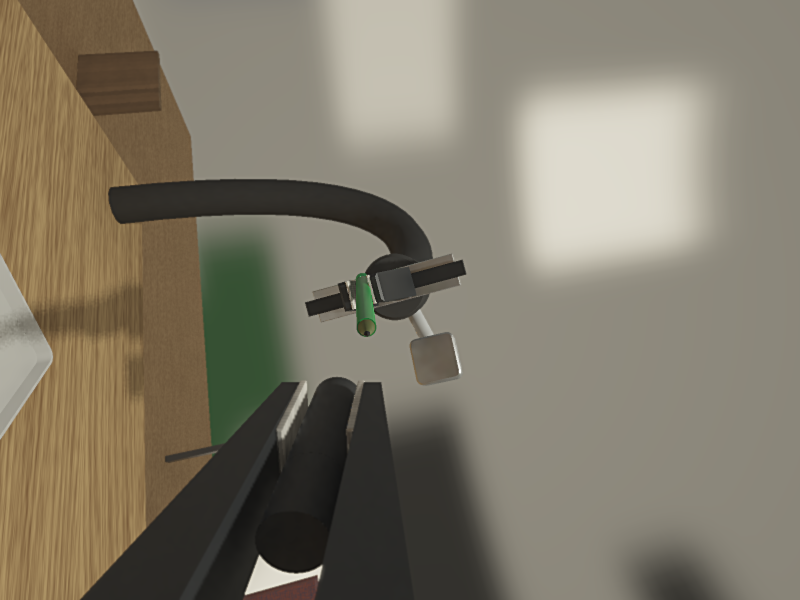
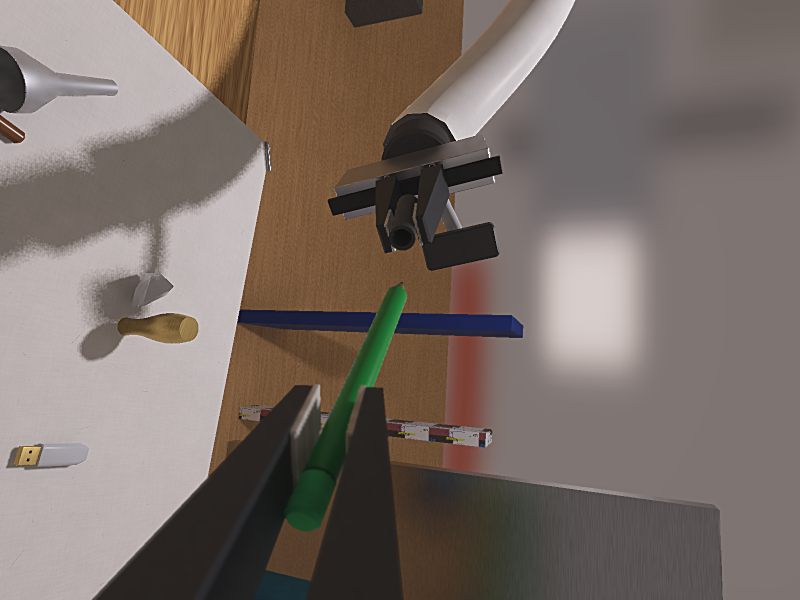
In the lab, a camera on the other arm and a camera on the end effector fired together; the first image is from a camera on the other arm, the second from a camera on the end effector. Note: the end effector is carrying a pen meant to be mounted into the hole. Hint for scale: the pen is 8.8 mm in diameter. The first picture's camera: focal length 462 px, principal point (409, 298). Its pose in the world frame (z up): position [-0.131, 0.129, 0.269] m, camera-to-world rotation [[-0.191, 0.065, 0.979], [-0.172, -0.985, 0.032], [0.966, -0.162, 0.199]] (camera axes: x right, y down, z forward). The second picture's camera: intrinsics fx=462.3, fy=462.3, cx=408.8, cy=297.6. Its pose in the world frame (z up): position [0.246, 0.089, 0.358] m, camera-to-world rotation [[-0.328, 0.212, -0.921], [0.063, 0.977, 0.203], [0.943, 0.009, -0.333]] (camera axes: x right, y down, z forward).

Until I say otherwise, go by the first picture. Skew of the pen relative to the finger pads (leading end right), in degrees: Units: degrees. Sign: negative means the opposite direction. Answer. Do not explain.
9

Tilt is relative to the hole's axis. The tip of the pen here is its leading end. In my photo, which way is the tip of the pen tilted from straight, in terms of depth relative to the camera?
Toward the camera

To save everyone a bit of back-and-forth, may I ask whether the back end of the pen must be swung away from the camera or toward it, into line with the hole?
Toward

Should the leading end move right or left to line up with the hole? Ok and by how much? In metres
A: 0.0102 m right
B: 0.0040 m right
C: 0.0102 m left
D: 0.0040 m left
D

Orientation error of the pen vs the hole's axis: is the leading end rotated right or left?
Right

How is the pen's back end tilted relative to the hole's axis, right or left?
Left
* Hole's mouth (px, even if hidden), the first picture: (338, 398)
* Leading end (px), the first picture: (367, 335)
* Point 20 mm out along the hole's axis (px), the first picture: (346, 370)
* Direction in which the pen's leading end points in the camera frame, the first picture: [0.12, 0.24, -0.96]
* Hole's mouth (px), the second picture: (402, 238)
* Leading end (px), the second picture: (402, 282)
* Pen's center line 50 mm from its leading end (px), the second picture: (373, 349)
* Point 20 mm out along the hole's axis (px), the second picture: (399, 253)
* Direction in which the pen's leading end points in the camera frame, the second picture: [0.18, -0.49, 0.86]
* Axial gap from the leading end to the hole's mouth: 0.0534 m
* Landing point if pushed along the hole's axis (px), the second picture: (409, 236)
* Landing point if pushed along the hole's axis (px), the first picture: (351, 398)
